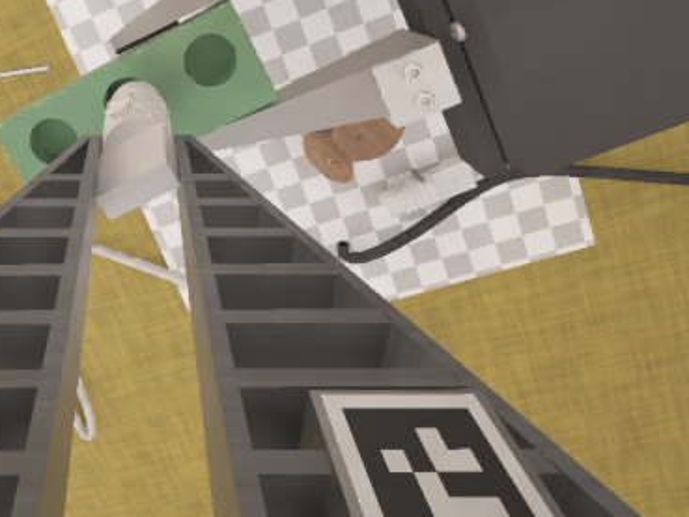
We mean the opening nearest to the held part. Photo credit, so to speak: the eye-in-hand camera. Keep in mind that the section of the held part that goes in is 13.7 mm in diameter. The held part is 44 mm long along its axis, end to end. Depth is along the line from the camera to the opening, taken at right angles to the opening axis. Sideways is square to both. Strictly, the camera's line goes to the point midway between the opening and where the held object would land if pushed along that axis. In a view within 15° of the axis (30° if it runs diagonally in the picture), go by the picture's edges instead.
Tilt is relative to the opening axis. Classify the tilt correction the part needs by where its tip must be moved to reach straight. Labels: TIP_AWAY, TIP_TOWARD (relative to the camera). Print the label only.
TIP_AWAY
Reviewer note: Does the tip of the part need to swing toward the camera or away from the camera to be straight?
The tip needs to swing 6° away from the camera.
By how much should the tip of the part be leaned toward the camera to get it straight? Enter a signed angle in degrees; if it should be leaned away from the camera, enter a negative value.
-6°
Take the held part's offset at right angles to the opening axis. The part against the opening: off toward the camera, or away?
toward the camera
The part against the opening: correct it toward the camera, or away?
away
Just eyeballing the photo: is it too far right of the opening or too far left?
It's too far right.
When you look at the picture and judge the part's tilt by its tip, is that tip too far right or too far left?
The tip is too far left.
